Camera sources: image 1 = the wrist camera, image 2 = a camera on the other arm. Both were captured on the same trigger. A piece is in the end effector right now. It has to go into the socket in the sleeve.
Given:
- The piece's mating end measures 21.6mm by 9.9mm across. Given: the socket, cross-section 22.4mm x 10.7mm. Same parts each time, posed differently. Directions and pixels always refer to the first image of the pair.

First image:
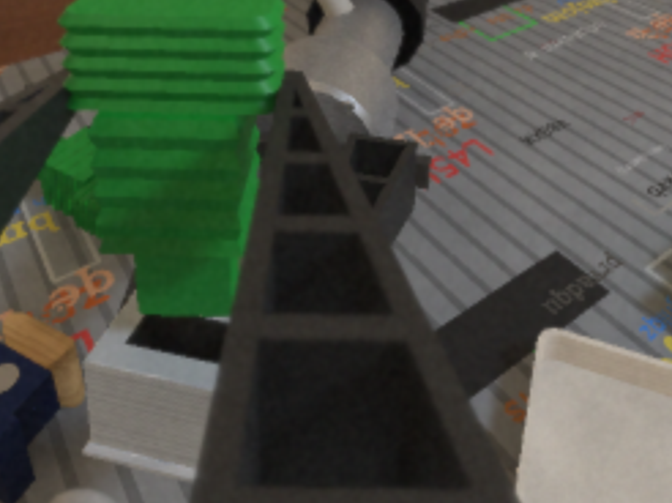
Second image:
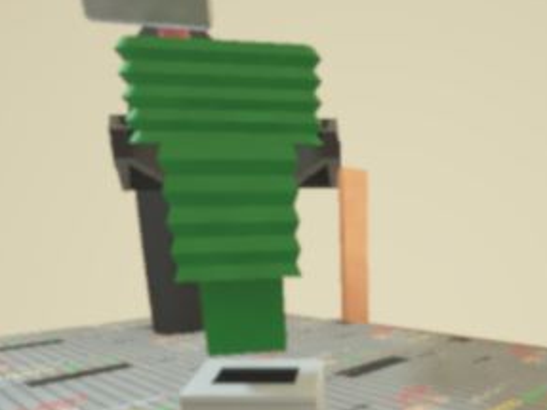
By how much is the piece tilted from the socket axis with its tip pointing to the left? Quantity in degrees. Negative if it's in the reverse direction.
-0.1

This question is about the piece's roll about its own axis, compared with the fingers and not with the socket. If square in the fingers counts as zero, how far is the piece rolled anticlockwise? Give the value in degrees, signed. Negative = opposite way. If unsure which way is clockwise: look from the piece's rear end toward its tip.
-2.0

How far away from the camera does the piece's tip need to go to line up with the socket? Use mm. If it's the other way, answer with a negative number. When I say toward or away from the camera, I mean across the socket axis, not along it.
-0.1

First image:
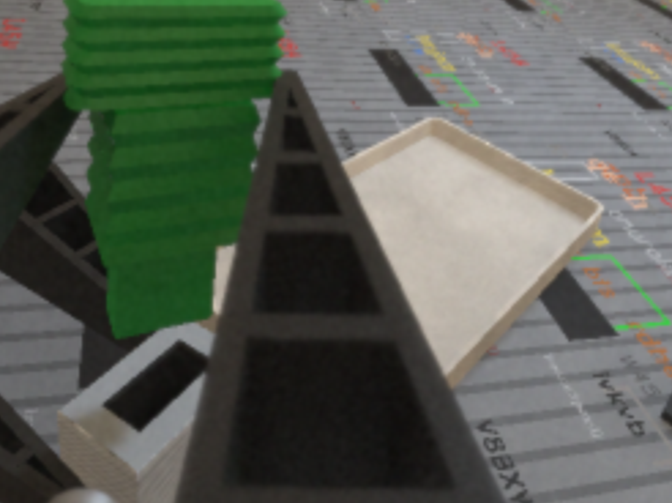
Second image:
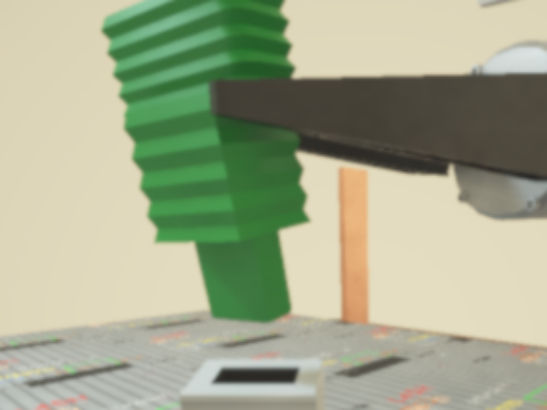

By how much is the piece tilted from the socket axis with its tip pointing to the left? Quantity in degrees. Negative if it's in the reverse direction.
4.5

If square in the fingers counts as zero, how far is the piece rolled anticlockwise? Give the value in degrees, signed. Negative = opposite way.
26.6

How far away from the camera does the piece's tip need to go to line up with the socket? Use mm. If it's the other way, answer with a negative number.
0.1

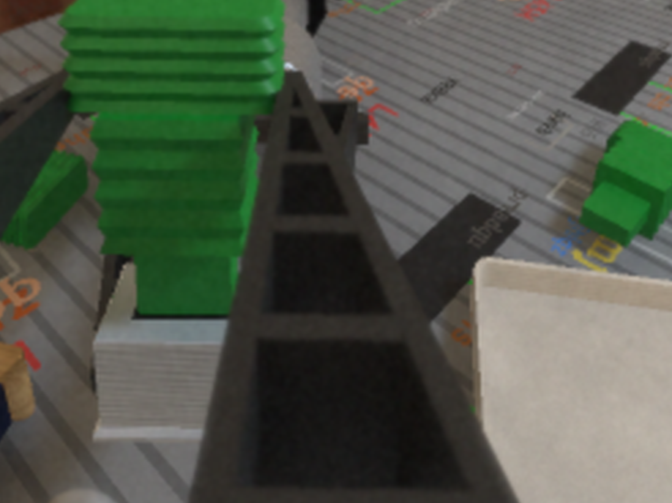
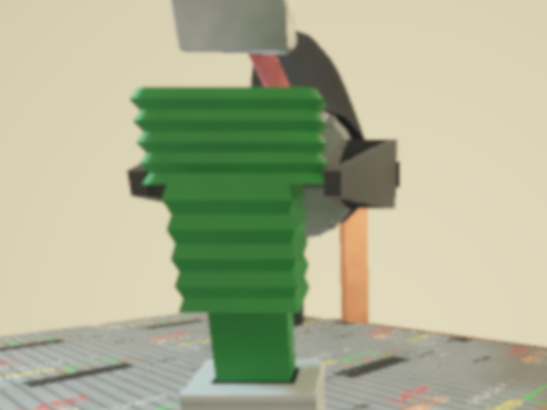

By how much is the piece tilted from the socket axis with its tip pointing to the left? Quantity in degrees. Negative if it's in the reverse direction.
0.0

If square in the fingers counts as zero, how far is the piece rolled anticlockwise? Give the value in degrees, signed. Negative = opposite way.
0.0

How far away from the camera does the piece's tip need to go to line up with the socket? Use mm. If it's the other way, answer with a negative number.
0.0
